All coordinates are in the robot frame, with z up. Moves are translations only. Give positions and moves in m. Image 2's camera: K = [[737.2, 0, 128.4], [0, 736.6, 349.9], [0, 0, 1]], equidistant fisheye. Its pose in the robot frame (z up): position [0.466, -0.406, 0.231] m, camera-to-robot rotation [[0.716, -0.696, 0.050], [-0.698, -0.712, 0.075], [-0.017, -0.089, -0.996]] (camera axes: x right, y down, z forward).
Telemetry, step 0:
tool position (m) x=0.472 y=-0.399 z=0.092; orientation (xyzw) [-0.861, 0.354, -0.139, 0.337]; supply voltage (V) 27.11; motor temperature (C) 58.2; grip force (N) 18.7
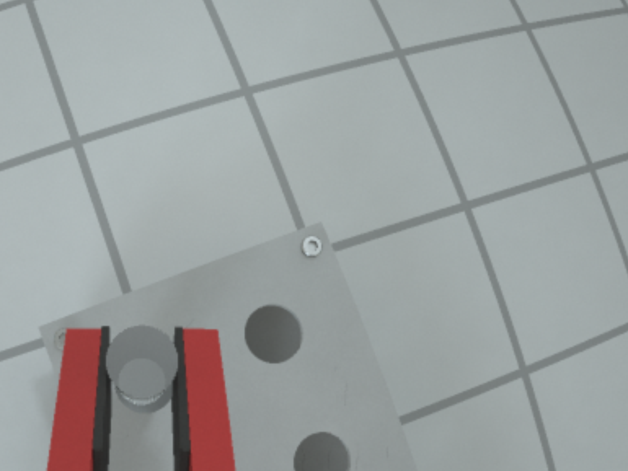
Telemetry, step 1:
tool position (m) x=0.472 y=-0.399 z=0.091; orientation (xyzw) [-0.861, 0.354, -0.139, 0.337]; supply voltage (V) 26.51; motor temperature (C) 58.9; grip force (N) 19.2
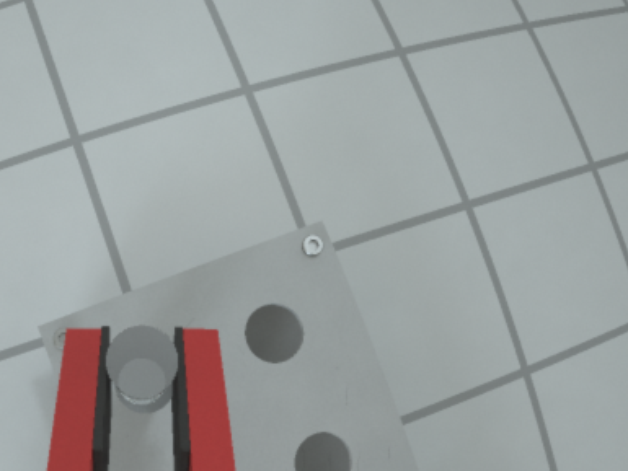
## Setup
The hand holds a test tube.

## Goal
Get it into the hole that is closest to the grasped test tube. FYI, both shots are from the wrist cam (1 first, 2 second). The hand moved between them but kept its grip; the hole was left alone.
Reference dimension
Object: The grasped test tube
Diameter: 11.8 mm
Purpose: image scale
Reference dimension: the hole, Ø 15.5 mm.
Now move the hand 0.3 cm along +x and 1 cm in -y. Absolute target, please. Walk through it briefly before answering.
Now at x=0.472 y=-0.399 z=0.091
Move by x=0.003 y=-0.010 z=0.000
x: 0.472 + 0.003 = 0.475
y: -0.399 - 0.010 = -0.409
z: 0.091 + 0.000 = 0.091
Answer: x=0.475 y=-0.409 z=0.091
